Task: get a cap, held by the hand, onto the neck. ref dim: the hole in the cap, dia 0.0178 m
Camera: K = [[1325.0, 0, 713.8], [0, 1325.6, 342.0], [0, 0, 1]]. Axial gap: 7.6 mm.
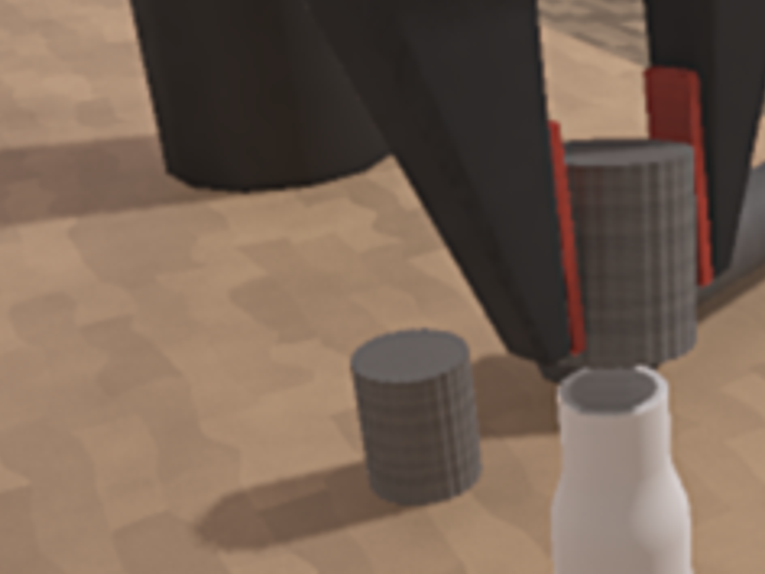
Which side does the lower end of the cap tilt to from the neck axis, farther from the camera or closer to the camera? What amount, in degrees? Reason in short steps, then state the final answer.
If it were straight, the cap would be seen about 63° from end-on
It's seen about 72° from end-on
Its rear end leans 72 - 63 = 9° farther from the camera, so its lower end points closer to the camera
Answer: Closer, 9°
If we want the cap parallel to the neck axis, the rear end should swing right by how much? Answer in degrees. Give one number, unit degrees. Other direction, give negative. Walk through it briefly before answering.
Lower end at [616, 343]
20 mm back along its center line: [612, 204]
If it were straight, that would be at [609, 211]
The difference has a component of 3.3 px right
At about 7.41 px/mm, that's 3.3 / 7.41 = 0.4 mm
Its rear end leans asin(0.4 / 20) = 1° that way, so its lower end points left
Answer: -1
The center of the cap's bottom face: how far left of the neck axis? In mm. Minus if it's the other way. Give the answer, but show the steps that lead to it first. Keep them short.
Lower end at [616, 343], neck at [612, 388]
Gap along the axis ≈ 7.6 mm
Pushed straight on, it lands at [619, 390]
Its miss has a component of 6.6 px right
Scale that way ≈ 6.96 px/mm
Offset = 6.6 / 6.96 = 0.9 mm
Answer: -0.9
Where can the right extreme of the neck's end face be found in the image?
[667, 385]
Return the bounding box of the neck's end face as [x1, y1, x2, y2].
[557, 362, 667, 416]
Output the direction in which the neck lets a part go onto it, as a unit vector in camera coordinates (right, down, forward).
[0.02, 0.89, 0.46]
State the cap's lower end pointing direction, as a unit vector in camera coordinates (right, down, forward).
[0.01, 0.95, 0.31]
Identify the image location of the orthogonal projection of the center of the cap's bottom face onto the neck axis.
[609, 341]
